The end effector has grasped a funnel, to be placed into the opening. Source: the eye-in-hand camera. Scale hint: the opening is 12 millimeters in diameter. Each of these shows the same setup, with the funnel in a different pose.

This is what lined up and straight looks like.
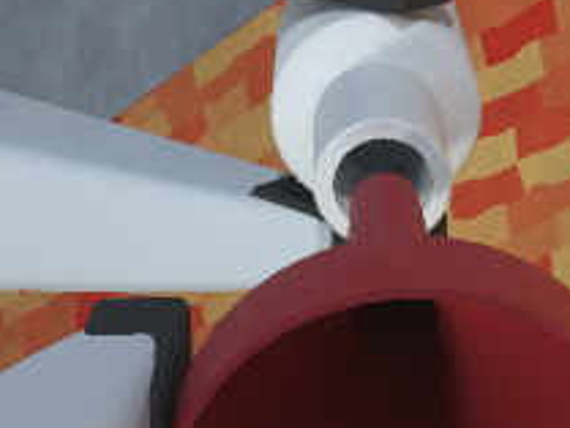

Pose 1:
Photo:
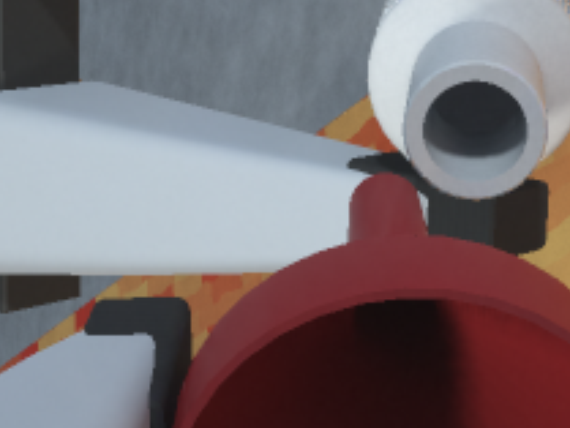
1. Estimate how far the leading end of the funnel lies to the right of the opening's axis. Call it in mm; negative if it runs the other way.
-9.3

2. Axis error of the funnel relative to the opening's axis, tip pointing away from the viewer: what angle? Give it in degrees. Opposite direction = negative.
-4
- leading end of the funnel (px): [384, 206]
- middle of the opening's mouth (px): [475, 131]

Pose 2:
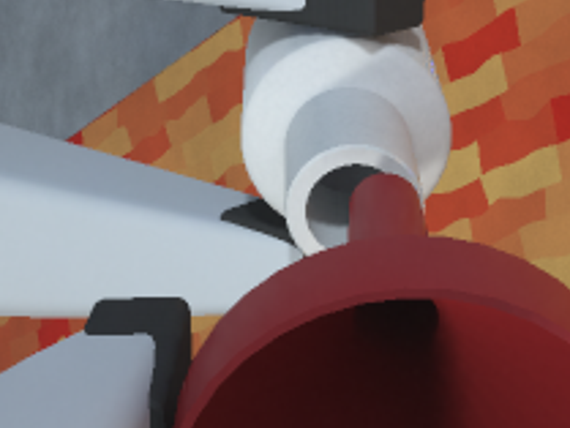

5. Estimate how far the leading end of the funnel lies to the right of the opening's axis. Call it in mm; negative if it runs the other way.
3.5

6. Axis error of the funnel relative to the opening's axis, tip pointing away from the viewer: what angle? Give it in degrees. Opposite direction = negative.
0
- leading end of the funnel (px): [384, 206]
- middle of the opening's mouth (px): [355, 210]

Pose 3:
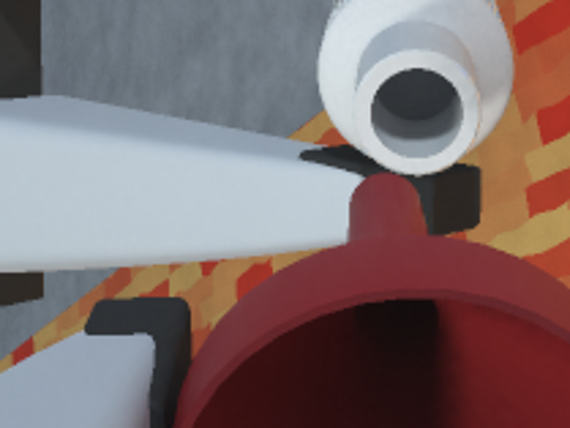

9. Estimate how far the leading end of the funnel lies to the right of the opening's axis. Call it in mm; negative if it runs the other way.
-3.8

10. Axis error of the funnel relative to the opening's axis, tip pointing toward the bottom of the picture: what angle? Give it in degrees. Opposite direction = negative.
-6
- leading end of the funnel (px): [384, 206]
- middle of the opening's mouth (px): [416, 113]

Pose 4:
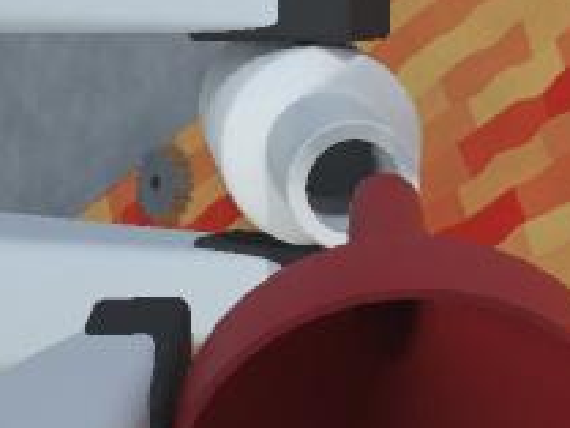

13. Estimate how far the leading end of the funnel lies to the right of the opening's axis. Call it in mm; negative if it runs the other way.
1.4

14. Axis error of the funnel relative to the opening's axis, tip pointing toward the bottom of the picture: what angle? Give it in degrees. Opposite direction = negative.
-10
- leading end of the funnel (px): [384, 206]
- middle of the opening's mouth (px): [354, 187]
